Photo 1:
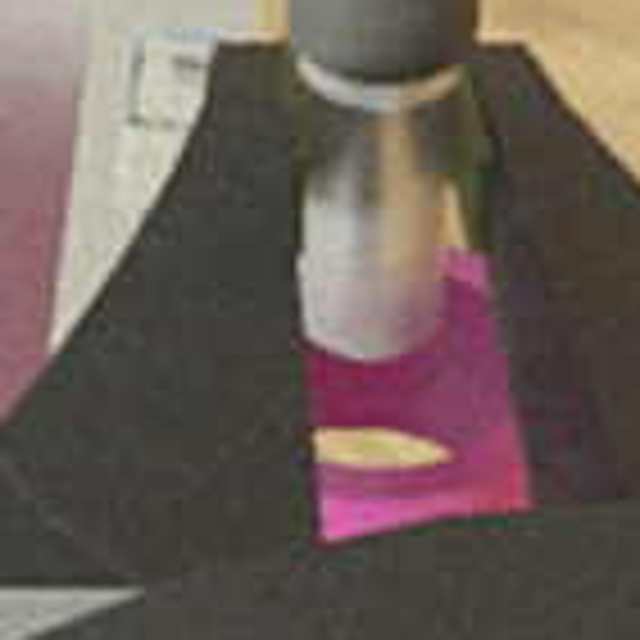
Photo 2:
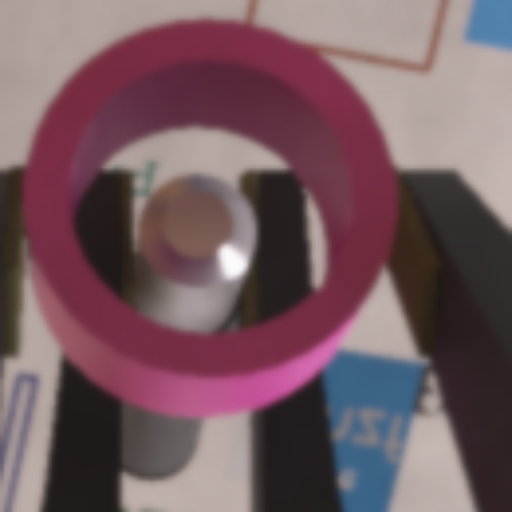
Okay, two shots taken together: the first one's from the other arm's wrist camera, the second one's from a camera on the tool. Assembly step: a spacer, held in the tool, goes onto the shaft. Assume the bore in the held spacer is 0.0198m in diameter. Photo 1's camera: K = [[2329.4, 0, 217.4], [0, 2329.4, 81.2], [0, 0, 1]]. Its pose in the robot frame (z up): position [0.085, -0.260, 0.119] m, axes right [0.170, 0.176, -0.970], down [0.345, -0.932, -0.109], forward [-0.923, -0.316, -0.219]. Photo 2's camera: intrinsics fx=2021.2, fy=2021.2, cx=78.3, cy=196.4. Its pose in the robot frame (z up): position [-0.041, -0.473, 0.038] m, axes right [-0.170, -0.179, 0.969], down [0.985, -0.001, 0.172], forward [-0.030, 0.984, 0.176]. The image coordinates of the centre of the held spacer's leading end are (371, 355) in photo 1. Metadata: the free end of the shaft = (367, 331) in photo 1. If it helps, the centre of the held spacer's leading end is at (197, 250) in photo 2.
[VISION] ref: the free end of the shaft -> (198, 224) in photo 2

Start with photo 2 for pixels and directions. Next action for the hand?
It's lined up and straight, so push it straight on.
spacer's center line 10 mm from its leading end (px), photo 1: (365, 470)
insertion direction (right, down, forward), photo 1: [0.00, -0.82, -0.57]
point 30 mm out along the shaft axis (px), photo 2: (226, 97)
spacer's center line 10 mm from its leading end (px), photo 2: (205, 215)
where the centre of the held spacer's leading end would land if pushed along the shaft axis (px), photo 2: (196, 251)
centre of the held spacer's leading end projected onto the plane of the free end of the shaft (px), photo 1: (371, 353)
